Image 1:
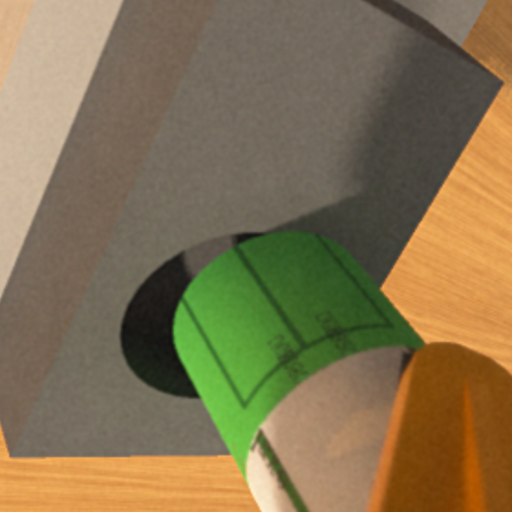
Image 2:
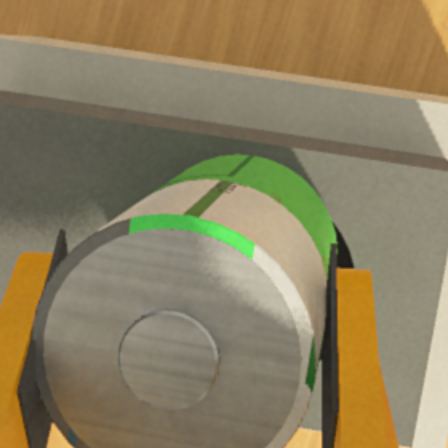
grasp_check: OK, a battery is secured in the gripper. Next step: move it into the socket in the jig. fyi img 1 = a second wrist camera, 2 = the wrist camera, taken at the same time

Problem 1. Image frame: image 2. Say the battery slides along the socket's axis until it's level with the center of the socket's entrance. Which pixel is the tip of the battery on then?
x=240, y=249

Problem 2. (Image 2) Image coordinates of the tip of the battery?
x=239, y=250

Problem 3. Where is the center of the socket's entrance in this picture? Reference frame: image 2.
x=253, y=285

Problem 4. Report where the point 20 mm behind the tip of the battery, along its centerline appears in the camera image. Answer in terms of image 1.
x=323, y=385

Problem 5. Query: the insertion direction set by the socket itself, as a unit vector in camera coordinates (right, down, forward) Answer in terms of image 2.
[0.12, -0.15, 0.98]

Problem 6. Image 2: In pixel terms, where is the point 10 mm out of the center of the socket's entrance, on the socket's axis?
x=248, y=298

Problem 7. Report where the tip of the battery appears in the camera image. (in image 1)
x=274, y=313

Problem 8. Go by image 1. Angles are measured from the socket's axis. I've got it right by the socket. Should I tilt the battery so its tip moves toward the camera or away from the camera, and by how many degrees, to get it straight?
Tip toward the camera, 2.3°

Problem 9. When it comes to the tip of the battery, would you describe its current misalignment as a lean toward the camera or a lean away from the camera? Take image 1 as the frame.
Away

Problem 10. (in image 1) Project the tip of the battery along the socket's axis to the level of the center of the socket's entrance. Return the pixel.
x=273, y=310

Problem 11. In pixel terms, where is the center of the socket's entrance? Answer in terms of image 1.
x=235, y=320

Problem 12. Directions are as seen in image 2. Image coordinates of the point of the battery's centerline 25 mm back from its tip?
x=217, y=284

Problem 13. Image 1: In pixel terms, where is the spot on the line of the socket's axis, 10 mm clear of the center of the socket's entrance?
x=257, y=358

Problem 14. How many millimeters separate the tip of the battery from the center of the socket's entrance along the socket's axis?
0.8 mm

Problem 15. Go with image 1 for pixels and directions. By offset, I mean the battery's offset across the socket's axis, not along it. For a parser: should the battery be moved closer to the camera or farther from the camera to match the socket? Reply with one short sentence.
It should be moved closer to the camera.

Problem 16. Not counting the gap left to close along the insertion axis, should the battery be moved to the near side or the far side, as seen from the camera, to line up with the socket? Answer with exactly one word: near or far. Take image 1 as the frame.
near

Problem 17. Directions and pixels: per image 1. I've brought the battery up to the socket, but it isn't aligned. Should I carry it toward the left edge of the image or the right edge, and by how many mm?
The left edge, 6.1 mm

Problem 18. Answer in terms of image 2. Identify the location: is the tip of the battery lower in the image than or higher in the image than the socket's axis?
Higher
